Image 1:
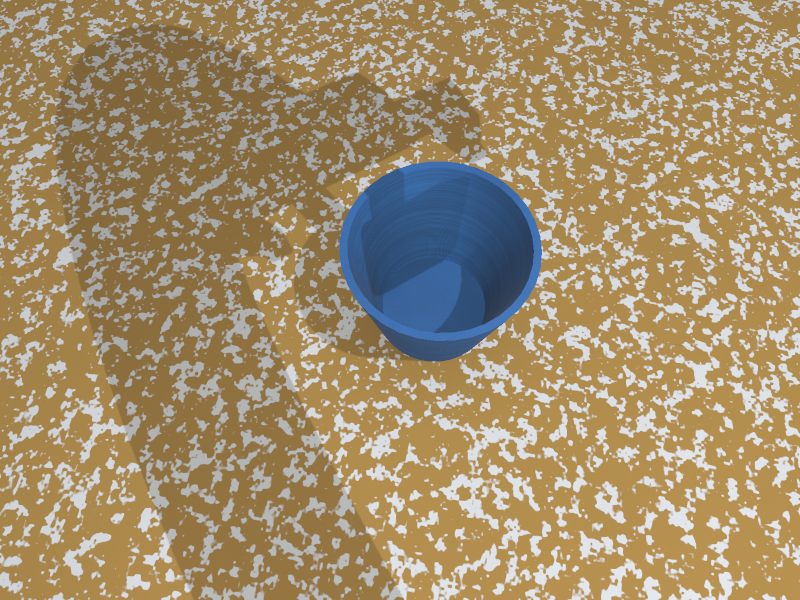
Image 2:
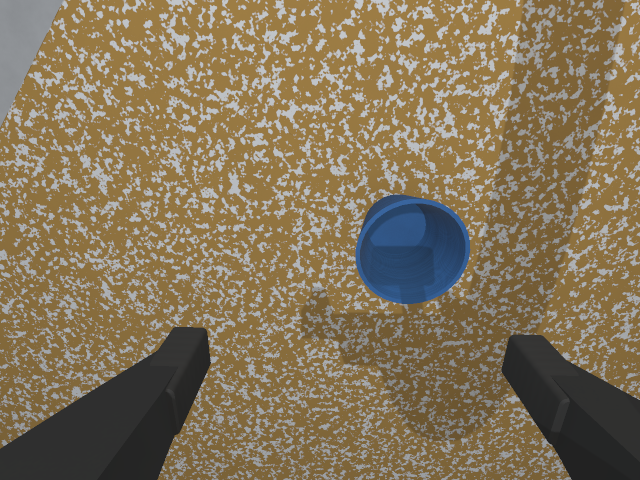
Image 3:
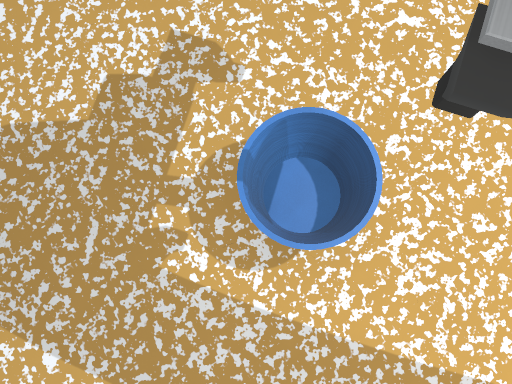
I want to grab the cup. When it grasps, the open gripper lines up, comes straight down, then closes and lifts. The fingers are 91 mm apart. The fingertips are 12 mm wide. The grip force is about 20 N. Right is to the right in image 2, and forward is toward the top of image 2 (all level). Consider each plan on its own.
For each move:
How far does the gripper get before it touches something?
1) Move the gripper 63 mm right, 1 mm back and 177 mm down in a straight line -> All the way
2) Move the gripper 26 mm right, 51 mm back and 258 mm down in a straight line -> About 221 mm
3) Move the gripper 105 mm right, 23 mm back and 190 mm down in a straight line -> All the way
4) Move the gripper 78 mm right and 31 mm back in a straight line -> All the way
